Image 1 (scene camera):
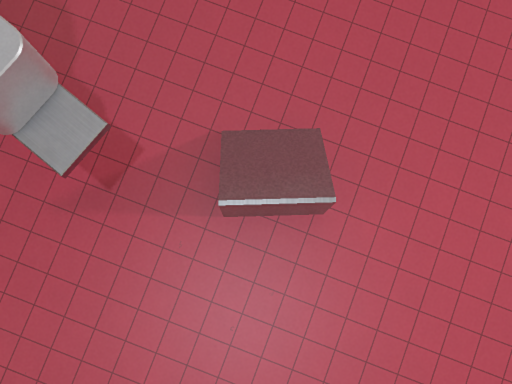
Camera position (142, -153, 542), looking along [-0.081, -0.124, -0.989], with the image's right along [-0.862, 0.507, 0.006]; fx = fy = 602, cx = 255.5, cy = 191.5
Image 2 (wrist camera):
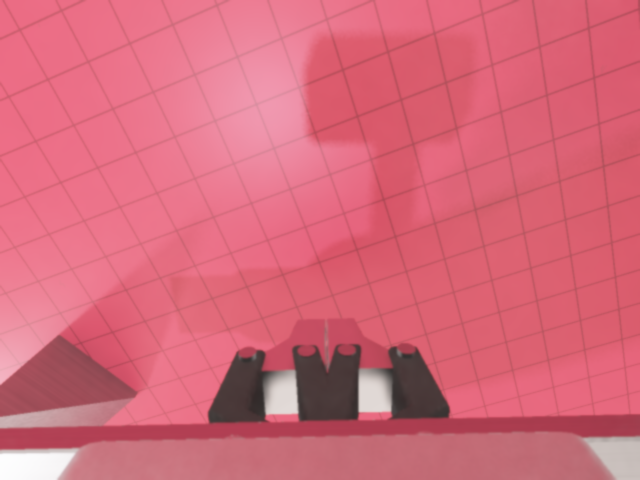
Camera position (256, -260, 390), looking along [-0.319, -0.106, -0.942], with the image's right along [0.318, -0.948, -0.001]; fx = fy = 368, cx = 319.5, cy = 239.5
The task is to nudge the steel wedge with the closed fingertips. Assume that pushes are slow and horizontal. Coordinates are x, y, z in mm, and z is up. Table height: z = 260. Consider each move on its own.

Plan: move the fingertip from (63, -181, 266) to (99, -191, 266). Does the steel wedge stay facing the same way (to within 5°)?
No

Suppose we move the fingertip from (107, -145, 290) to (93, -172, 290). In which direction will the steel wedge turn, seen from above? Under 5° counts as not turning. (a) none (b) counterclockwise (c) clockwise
b

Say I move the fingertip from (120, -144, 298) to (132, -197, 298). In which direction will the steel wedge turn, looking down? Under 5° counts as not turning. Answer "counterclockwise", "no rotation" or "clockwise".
clockwise
